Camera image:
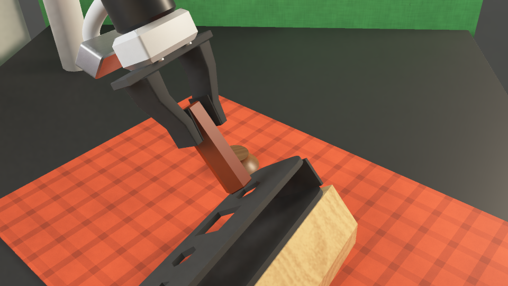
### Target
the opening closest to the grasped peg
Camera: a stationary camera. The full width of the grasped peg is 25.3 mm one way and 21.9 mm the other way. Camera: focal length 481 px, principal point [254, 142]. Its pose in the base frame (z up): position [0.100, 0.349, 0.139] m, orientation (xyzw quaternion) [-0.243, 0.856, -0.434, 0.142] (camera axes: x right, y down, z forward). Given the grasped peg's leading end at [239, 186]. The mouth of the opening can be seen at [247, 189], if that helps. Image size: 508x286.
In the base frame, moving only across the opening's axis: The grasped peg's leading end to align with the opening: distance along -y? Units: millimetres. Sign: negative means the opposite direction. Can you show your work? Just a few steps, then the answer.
Move right ≈ 3.8 mm, along [-0.49, -0.78, 0.39]
Move to the far side ≈ 12.6 mm, along [0.61, -0.63, -0.48]
y: 3.8 × -0.78 + 12.6 × -0.63 = -10.9 mm
Answer: 10.9

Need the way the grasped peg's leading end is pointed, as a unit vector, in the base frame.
[-0.62, 0.00, -0.78]

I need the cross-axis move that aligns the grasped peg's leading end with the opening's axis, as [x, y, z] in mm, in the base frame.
[5.8, -10.9, -4.6]
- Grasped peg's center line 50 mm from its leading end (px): [205, 137]
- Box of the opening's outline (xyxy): [235, 181, 259, 198]
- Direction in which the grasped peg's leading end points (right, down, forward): [0.55, 0.82, 0.18]
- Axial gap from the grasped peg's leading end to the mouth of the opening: 9.2 mm
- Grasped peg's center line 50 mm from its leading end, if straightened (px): [205, 137]
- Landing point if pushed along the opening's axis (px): [245, 195]
